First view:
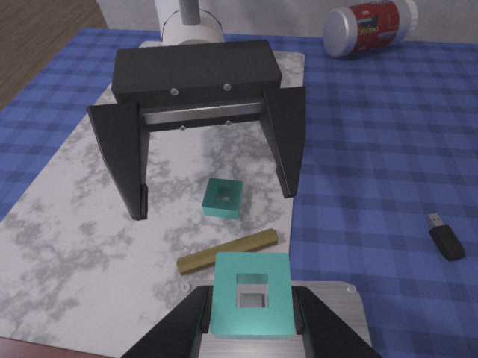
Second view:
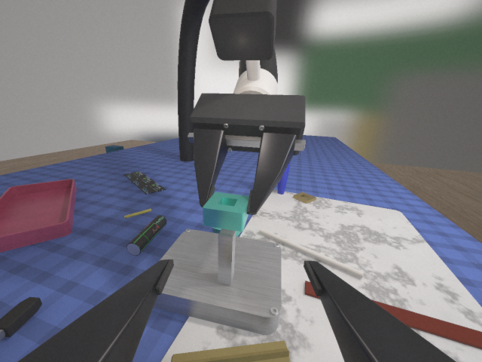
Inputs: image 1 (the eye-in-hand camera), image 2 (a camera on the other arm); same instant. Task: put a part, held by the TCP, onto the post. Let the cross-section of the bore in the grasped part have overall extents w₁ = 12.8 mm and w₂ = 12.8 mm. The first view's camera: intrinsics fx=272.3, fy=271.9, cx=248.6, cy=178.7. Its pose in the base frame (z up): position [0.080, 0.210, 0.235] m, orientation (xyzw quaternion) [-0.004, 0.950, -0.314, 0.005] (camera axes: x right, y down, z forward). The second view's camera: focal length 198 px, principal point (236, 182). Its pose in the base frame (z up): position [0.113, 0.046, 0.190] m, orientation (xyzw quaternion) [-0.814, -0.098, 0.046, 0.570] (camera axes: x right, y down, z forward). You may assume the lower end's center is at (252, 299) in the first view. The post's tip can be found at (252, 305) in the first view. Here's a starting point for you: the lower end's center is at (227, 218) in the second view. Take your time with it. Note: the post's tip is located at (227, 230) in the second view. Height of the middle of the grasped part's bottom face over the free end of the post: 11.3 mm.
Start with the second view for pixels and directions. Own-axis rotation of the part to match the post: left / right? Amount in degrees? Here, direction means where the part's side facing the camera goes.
0.0°
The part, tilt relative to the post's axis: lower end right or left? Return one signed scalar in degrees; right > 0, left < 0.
-0.2
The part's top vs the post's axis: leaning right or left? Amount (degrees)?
Right, 0.2°
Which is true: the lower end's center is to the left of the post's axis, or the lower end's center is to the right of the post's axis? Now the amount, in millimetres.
0 mm
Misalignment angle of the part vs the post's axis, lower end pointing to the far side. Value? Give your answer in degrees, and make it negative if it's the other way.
0.0
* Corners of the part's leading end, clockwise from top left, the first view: (219, 264), (285, 264), (290, 340), (214, 339)
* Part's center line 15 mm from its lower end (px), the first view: (252, 290)
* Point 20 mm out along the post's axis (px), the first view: (252, 295)
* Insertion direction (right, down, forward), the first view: [0.01, 0.60, 0.80]
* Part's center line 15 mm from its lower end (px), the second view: (228, 201)
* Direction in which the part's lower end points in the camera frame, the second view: [-0.04, 0.94, 0.35]
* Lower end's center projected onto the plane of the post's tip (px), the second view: (227, 230)
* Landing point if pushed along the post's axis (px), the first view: (252, 305)
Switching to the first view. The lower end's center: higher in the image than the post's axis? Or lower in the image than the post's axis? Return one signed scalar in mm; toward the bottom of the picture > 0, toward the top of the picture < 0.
0
